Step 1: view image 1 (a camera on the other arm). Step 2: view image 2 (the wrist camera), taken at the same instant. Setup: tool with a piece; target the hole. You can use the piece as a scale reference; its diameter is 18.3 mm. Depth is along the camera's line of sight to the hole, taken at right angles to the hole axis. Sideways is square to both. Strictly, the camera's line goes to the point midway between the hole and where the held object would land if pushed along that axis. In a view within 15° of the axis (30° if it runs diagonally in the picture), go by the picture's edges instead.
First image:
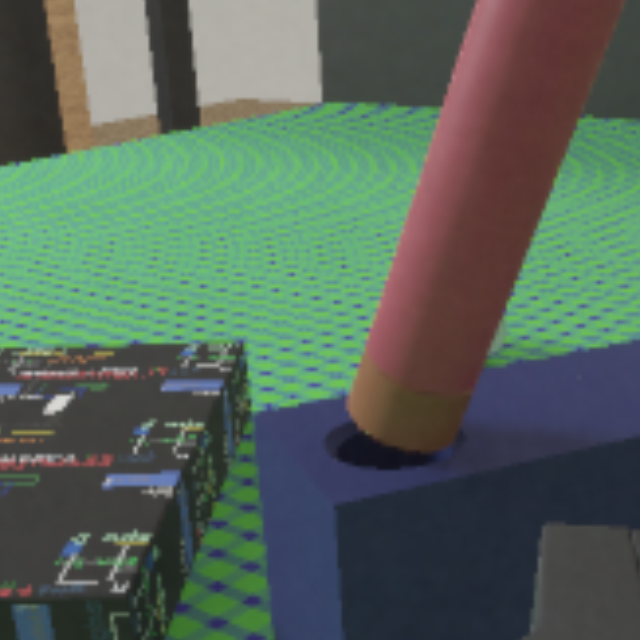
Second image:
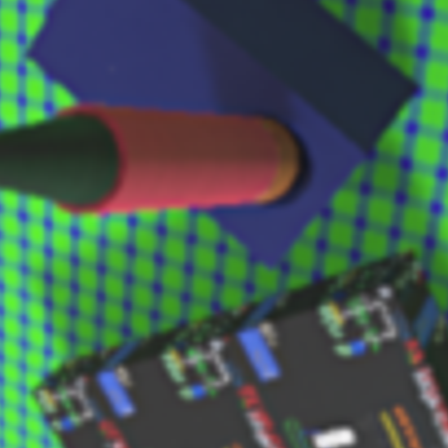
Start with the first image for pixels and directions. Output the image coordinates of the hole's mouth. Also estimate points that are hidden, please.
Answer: x=394, y=439
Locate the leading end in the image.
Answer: x=400, y=423
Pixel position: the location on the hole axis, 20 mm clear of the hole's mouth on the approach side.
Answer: x=389, y=319
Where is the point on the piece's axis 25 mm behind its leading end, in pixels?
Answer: x=449, y=284
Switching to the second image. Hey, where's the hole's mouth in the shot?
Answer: x=266, y=159
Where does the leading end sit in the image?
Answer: x=261, y=159
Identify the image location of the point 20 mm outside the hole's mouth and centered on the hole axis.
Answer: x=231, y=193
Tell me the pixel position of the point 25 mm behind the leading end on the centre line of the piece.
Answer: x=211, y=159
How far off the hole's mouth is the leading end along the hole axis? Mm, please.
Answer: 3.0 mm
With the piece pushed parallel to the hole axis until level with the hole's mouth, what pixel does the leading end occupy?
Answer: x=266, y=154
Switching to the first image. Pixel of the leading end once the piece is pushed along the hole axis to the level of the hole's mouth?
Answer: x=401, y=440
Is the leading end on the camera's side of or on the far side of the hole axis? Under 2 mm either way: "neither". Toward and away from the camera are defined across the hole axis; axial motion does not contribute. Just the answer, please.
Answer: neither
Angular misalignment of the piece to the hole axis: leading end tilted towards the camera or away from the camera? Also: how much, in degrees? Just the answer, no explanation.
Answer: 9° away
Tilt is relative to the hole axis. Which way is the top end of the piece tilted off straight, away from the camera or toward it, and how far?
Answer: Toward the camera, 9 degrees
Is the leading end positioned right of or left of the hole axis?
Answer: right
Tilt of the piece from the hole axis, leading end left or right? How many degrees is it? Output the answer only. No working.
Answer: 19° left
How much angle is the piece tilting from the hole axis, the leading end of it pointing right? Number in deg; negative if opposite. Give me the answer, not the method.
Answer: -19
